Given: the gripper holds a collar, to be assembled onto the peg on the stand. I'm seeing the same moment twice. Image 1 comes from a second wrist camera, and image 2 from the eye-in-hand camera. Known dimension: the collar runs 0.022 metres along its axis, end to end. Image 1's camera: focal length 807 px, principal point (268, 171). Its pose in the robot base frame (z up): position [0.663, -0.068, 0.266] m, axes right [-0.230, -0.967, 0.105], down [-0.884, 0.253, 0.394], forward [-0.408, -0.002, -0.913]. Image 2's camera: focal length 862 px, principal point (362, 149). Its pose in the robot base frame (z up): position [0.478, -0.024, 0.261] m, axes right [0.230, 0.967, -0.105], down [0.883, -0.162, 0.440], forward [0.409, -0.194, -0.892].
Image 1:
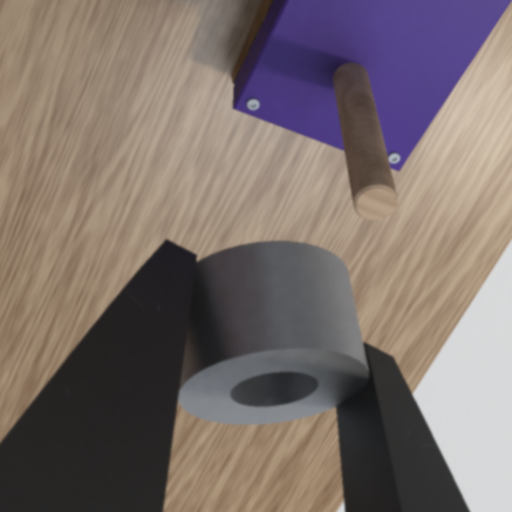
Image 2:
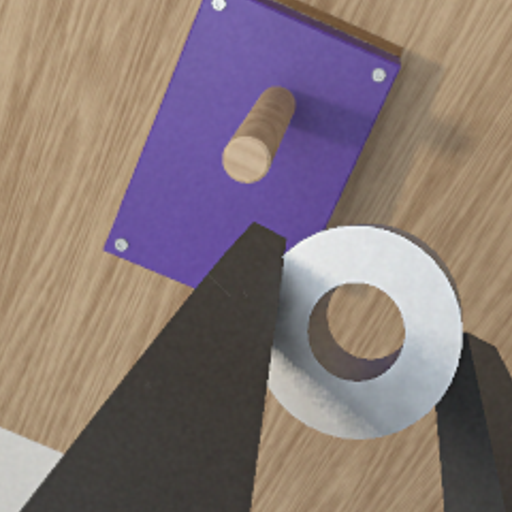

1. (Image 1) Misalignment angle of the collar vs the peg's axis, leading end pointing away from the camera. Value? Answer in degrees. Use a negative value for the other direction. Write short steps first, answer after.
If it were straight, the collar would be seen about 43° from end-on
It's seen about 62° from end-on
Its rear end leans 62 - 43 = 19° farther from the camera, so its leading end points closer to the camera
Answer: -19

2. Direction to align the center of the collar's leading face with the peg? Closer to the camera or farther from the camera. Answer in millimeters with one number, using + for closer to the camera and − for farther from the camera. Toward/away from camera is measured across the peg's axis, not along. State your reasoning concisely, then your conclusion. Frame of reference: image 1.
Image 1: leading end at (261, 287), peg at (375, 204)
Image 2: leading end at (369, 315), peg at (246, 160)
Let g be the gap along the axis, d the offset away from image 1's camera, and s the offset to the right in image 1
s ≈ -28.5 mm
In image 1 it looks 12.1 mm out along the axis: 0.62 g + 0.78 d + 0.08 s = 12.1
In image 2 it looks 15.2 mm out along the axis: 0.3 g - 0.76 d + 0.57 s = 15.2
Solving: g = 50.3 mm, d = -21.5 mm
Answer: -21.5

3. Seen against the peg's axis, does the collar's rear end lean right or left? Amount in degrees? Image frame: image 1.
right, 4°
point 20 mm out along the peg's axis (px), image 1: (385, 253)
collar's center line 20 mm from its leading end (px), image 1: (273, 380)
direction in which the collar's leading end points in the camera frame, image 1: [-0.12, -0.80, 0.59]
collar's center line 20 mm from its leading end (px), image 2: (357, 330)
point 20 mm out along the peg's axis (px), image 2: (233, 184)
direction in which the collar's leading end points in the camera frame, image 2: [0.12, 0.07, 0.99]
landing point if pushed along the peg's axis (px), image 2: (370, 228)
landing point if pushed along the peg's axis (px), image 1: (260, 150)

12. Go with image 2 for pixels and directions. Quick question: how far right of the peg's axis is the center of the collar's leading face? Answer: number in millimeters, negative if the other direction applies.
+34.3
